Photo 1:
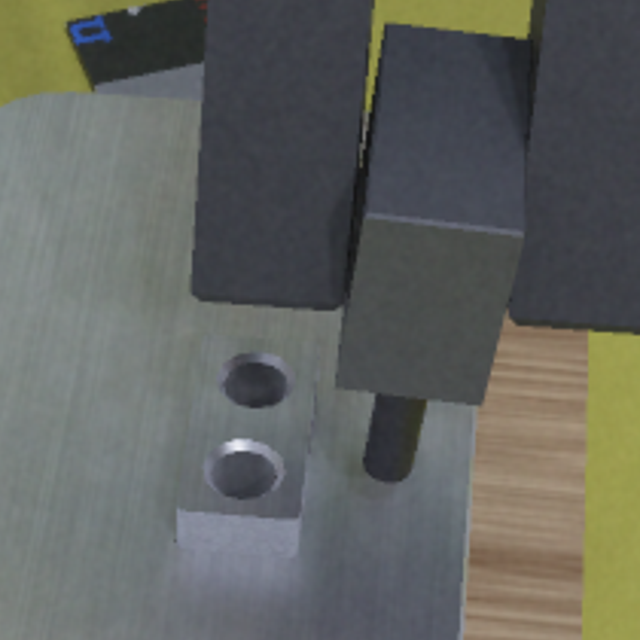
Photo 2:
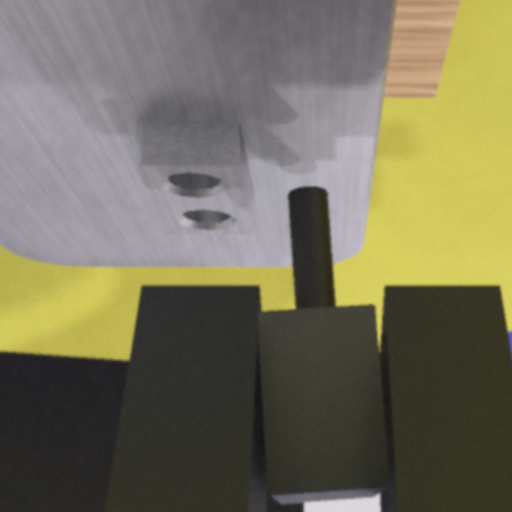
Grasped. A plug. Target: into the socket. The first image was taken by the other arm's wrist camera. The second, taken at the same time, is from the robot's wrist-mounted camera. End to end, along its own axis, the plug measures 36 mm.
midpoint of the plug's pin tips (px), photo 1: (391, 418)
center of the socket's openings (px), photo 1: (250, 424)
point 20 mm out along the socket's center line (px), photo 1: (256, 268)
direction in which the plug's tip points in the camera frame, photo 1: [-0.03, 0.57, 0.82]
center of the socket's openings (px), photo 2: (200, 203)
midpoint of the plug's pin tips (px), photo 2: (308, 211)
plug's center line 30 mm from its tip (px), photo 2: (325, 449)
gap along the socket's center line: 1.3 mm
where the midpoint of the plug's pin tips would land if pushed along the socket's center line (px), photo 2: (308, 201)
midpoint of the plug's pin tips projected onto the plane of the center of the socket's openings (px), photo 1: (390, 427)

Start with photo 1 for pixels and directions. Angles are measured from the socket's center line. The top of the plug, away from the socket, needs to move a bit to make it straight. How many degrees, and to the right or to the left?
4° to the left

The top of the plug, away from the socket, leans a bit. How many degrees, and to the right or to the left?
4° to the right

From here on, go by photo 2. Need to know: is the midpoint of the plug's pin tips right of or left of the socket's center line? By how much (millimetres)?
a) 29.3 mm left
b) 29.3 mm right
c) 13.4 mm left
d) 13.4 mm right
d

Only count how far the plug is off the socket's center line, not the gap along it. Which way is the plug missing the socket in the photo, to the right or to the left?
It's missing it to the right.

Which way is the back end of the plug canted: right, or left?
It's canted right.
